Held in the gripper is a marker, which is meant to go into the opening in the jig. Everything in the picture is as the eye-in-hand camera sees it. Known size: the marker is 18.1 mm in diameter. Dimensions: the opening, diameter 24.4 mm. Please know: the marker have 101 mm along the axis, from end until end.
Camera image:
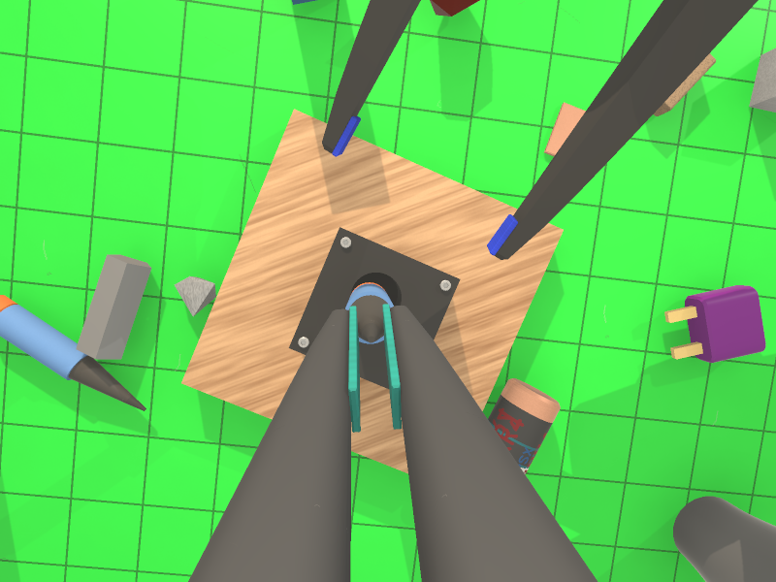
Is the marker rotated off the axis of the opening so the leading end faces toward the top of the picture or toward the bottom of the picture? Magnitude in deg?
0.1° down

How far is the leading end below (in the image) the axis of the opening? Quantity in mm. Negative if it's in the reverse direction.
1.3

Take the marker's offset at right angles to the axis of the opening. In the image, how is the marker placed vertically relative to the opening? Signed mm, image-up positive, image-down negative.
-1.3 mm
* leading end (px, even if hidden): (369, 301)
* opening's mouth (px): (376, 298)
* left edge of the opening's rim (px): (350, 298)
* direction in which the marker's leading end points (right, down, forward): [-0.04, -0.07, 1.00]

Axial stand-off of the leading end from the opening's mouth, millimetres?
Can't tell exactly when looking along the axis: probably 0 to 13 mm. A look from the side would help.
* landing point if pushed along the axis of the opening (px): (369, 300)
